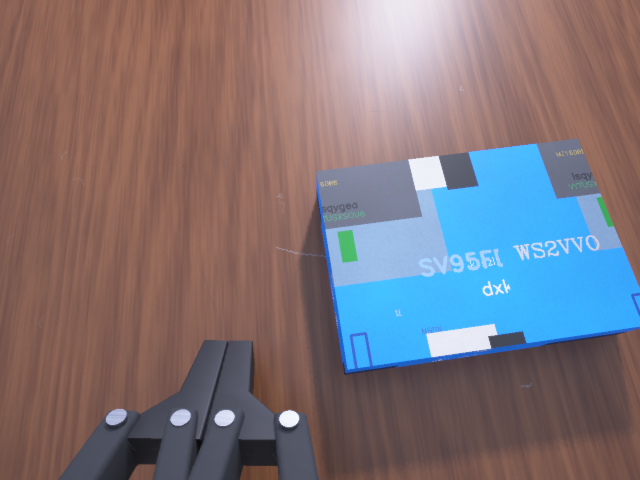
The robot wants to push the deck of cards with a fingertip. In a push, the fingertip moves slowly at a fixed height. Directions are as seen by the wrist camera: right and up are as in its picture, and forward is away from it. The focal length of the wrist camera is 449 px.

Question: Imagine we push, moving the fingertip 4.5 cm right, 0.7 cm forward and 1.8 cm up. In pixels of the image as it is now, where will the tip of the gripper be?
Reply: (378, 289)

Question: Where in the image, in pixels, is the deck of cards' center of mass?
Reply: (465, 252)

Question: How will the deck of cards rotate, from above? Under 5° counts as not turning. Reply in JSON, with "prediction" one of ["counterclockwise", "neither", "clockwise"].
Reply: {"prediction": "neither"}
